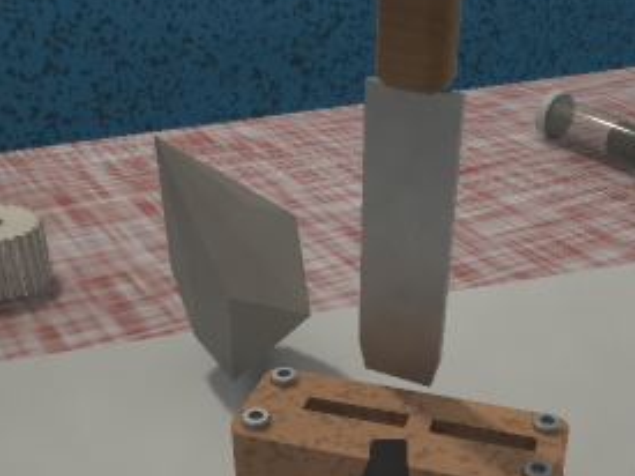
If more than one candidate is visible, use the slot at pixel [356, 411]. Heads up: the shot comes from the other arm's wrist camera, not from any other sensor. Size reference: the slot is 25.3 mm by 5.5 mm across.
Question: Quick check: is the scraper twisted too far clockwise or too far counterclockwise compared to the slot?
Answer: clockwise

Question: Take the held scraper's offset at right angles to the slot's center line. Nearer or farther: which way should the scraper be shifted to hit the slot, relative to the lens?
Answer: Nearer

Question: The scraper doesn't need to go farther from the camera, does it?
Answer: No, it doesn't.

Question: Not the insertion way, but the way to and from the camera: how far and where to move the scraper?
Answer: 16.2 mm closer to the camera

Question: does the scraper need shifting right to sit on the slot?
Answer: no

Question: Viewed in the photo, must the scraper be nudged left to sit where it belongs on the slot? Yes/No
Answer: Yes

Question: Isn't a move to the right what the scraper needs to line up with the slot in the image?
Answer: No
